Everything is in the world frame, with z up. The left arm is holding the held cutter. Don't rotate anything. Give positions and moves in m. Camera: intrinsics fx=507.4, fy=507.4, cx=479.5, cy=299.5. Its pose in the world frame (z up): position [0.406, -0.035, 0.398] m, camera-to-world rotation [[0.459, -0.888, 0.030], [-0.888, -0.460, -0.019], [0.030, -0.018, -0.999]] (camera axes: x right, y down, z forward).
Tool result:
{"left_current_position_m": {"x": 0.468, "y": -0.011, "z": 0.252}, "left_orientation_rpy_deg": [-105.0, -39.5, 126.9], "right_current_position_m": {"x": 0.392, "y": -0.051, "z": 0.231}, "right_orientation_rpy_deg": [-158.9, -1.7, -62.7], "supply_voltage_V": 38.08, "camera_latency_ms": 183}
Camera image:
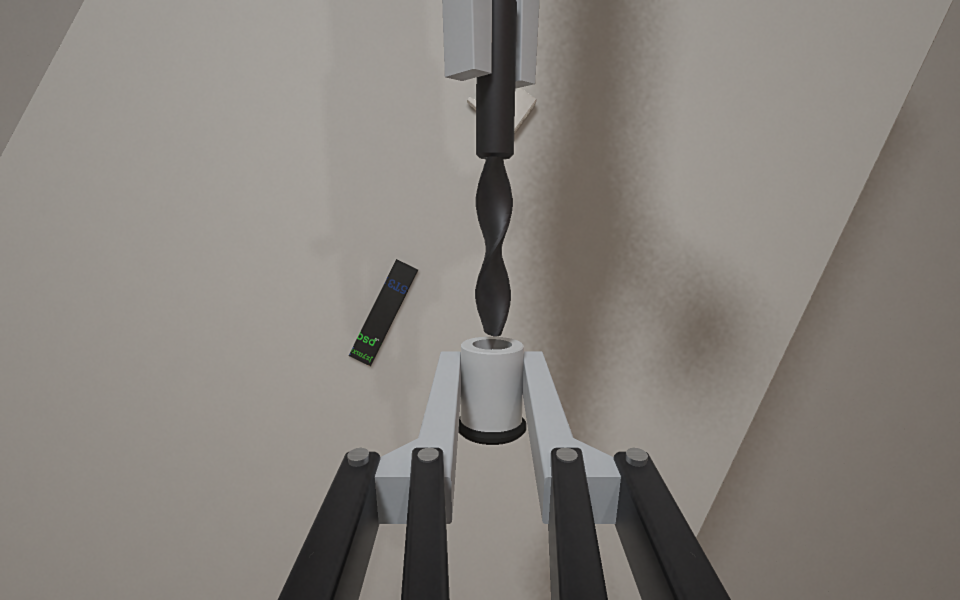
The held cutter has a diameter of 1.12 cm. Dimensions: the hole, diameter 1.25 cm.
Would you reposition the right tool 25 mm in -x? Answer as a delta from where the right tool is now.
{"x": -0.025, "y": 0.000, "z": 0.000}
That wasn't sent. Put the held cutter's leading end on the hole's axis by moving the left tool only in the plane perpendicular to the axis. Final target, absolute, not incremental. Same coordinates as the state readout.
{"x": 0.468, "y": -0.011, "z": 0.252}
